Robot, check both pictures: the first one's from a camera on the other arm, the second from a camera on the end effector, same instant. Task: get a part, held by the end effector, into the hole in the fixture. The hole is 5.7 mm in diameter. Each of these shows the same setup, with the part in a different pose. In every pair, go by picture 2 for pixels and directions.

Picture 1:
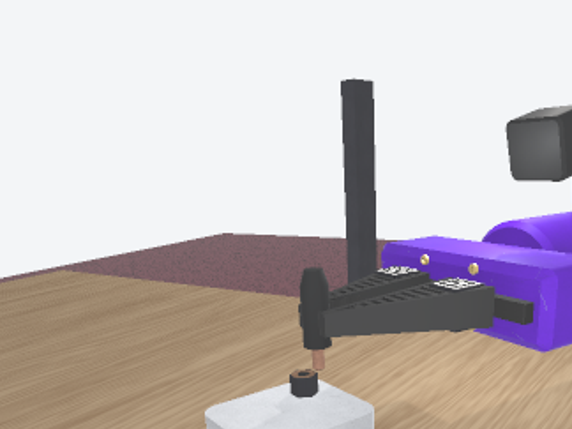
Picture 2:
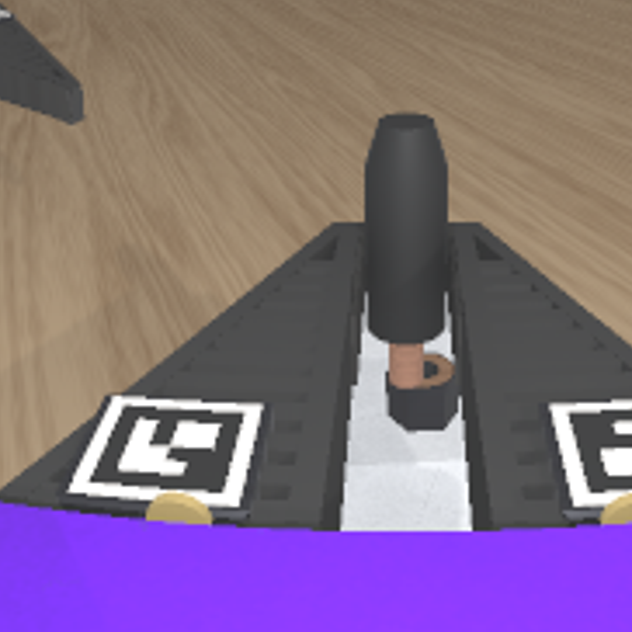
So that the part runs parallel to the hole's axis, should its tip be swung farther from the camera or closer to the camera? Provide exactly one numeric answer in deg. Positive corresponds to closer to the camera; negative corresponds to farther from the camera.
0.0
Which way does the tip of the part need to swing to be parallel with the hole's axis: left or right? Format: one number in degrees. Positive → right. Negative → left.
0.0
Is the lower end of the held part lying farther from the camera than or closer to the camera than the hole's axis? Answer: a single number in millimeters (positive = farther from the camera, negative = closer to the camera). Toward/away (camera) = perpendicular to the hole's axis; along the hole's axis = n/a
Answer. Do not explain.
-6.4
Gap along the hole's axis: 1.6 mm

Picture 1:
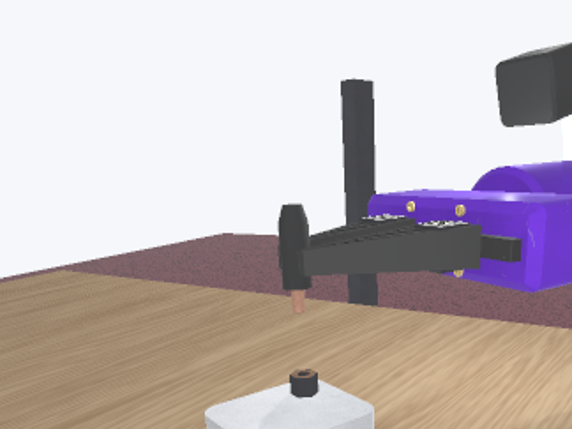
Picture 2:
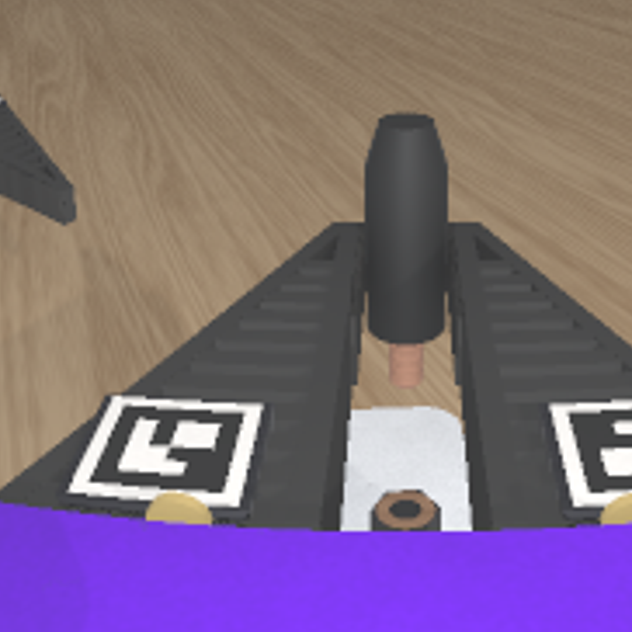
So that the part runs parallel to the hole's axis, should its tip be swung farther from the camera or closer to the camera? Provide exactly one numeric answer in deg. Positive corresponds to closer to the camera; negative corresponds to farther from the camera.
0.0
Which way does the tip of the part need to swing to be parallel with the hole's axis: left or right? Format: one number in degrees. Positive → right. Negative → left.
0.0
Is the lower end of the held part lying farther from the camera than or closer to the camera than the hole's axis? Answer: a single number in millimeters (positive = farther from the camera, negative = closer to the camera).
0.0
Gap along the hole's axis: 28.1 mm

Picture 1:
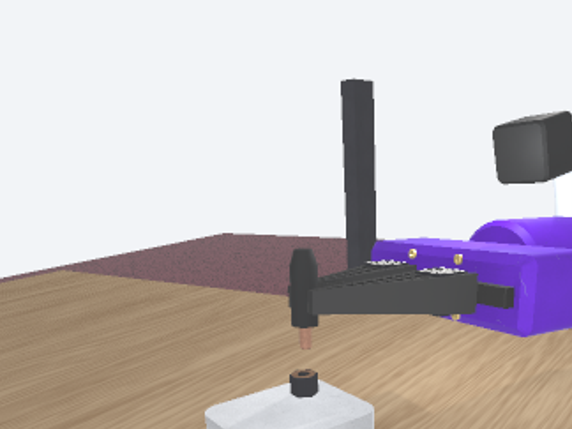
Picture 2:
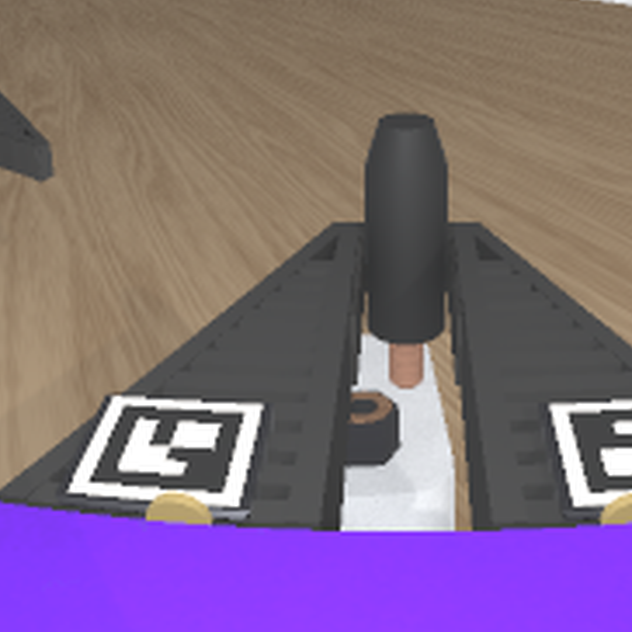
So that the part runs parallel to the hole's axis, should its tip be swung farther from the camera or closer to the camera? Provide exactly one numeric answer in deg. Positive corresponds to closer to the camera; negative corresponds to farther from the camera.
3.7
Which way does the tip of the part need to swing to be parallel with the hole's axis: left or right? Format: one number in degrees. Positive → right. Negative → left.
2.1
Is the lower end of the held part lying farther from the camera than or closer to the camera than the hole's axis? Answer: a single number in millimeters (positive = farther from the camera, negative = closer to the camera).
-6.7
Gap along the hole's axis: 8.4 mm

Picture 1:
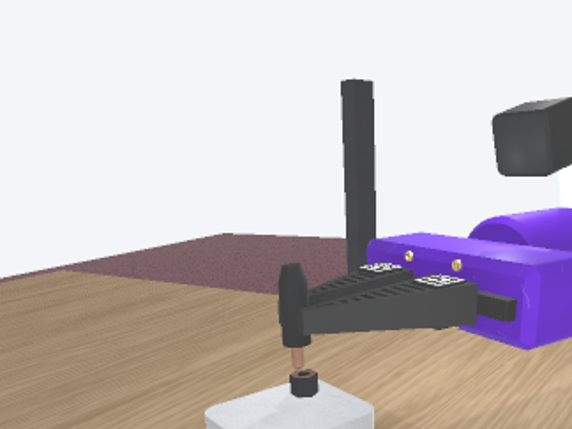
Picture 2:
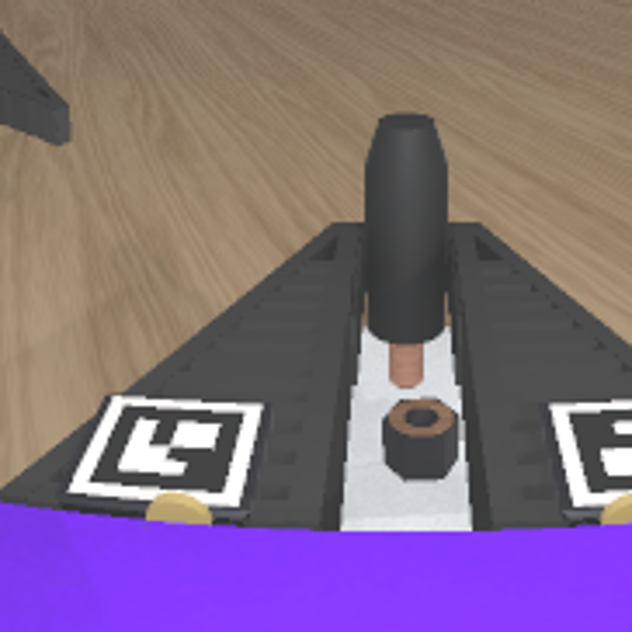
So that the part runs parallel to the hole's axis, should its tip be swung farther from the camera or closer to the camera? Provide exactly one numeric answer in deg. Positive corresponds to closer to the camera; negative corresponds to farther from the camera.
0.0
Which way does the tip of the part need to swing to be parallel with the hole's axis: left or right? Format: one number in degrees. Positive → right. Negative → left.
-0.1
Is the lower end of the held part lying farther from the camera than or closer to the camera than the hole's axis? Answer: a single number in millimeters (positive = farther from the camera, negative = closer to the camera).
3.4
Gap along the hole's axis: 4.6 mm
